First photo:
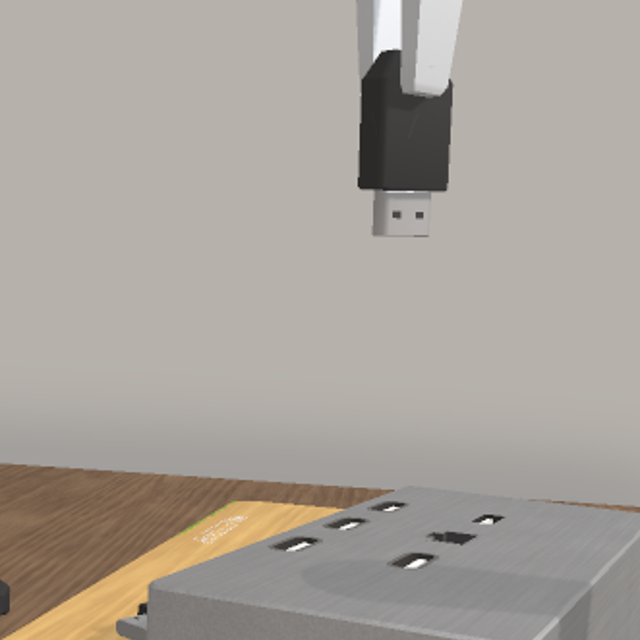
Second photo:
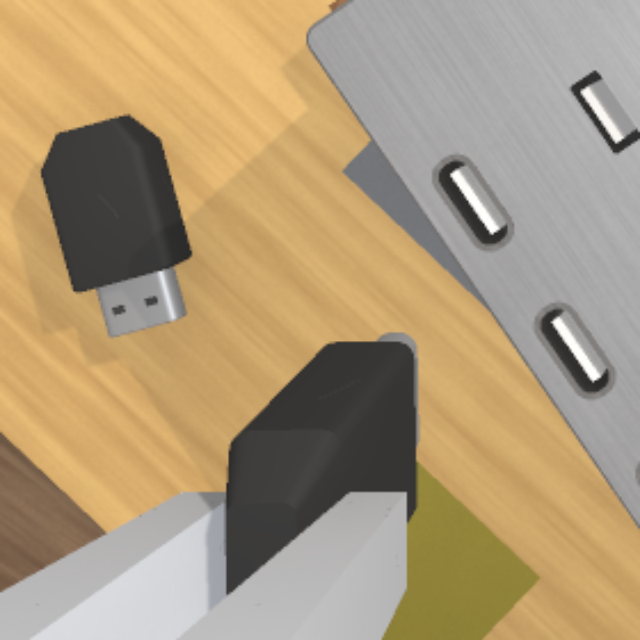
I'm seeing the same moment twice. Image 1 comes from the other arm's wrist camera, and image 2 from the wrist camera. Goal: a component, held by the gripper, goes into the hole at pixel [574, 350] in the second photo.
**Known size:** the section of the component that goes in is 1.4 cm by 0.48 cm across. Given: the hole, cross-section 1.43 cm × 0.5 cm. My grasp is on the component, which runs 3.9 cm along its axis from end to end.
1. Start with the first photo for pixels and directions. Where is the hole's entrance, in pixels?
(346, 523)

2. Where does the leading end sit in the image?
(400, 236)

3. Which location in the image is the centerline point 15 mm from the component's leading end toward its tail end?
(403, 166)

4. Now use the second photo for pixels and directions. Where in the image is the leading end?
(397, 393)

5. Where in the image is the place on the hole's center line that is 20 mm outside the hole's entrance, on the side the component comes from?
(542, 392)

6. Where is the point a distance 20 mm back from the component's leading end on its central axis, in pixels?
(336, 472)

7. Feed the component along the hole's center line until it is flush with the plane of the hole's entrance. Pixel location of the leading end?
(539, 262)

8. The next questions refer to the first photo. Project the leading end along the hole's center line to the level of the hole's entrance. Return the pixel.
(382, 516)

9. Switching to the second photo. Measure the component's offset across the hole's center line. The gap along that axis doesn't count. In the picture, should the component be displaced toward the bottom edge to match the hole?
Yes

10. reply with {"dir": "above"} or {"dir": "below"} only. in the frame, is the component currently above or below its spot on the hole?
{"dir": "above"}

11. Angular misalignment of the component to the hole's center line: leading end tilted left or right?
left

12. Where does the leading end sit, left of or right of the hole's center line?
left

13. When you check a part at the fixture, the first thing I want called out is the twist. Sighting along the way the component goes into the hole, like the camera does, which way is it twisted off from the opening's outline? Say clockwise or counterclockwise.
clockwise

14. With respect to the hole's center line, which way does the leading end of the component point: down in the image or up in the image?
up

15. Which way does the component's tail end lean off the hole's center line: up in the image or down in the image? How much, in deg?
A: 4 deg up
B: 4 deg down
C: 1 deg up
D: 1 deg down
B

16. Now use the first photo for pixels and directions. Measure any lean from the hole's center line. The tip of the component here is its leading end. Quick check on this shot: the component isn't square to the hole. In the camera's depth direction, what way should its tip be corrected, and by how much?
Toward the camera, 4°

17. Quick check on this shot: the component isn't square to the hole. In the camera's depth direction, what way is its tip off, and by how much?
Away from the camera, 4°

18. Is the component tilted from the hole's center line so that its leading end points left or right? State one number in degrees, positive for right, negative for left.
1
